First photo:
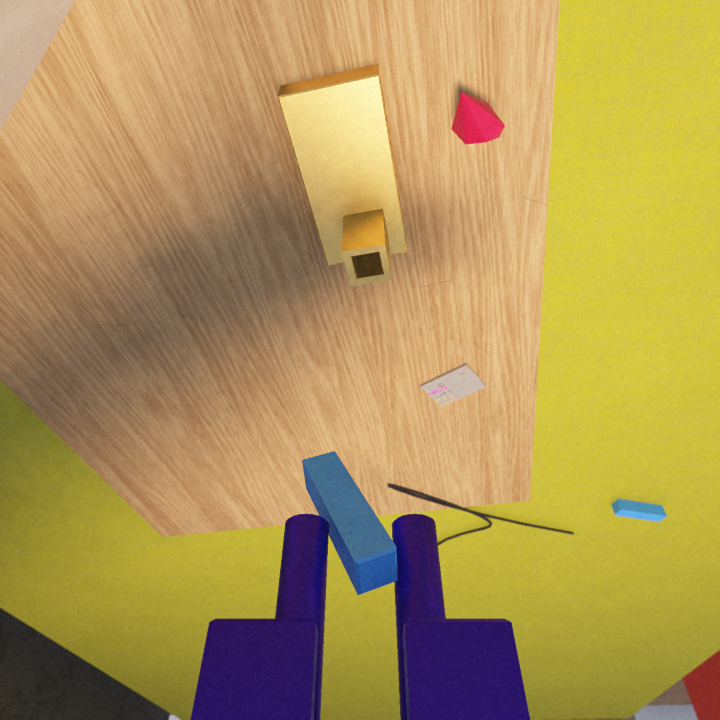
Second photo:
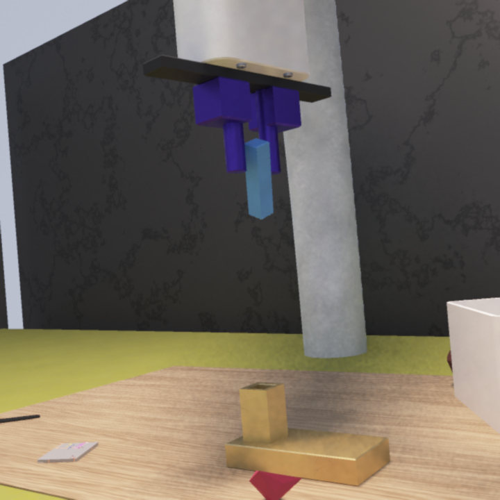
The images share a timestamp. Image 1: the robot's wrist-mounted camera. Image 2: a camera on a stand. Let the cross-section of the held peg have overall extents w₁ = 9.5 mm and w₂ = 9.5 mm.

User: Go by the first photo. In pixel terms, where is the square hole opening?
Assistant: (367, 266)

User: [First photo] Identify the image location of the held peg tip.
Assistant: (319, 468)

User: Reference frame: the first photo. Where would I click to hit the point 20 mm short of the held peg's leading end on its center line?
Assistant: (343, 510)

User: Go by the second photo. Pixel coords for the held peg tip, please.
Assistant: (261, 214)

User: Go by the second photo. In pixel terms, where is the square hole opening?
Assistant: (261, 386)

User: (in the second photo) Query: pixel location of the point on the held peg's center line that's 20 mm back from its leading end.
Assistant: (258, 181)

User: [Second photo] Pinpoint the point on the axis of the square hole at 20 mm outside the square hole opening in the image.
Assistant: (258, 348)

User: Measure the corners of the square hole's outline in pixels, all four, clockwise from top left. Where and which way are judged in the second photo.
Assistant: (247, 387), (258, 383), (275, 384), (264, 388)

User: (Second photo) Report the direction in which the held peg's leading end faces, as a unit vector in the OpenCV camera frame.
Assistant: [0.07, 0.86, 0.51]

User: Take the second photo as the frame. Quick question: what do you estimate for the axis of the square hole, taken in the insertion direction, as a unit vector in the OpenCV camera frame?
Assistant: [0.08, 1.00, -0.01]

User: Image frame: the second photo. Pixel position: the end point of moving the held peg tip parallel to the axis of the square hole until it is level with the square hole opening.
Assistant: (274, 380)

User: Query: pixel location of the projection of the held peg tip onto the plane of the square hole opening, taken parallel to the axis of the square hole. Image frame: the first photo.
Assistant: (332, 274)

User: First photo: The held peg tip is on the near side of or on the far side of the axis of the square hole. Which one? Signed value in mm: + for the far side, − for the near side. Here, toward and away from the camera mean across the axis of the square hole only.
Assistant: +5

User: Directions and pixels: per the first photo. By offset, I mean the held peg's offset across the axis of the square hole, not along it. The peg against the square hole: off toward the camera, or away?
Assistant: away

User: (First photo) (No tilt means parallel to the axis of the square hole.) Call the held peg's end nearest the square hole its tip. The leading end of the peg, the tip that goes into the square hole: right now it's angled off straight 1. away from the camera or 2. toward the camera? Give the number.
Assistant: 1

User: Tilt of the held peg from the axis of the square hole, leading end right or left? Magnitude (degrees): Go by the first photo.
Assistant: 20° left

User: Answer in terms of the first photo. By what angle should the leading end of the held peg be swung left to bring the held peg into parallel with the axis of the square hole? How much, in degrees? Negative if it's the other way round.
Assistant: -20

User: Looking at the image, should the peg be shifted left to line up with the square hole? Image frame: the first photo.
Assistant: No

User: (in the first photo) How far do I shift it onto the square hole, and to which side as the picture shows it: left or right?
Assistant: 14 mm to the right

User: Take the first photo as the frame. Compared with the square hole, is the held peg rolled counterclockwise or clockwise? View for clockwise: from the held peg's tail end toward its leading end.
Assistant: Clockwise

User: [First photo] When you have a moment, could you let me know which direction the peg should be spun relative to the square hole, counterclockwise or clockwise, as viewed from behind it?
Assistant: Counterclockwise

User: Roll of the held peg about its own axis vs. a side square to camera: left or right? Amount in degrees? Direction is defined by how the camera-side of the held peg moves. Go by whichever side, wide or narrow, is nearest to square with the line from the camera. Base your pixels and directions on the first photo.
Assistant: 18° right

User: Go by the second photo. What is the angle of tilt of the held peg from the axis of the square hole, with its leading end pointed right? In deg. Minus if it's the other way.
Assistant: 0

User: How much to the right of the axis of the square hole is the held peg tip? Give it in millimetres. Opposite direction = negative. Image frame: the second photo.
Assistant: +7
